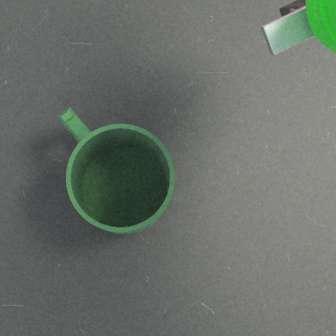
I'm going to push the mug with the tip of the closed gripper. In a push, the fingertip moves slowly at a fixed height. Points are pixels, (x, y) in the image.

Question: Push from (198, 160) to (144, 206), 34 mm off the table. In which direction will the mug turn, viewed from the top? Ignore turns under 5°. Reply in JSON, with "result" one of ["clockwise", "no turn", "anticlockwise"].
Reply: {"result": "clockwise"}
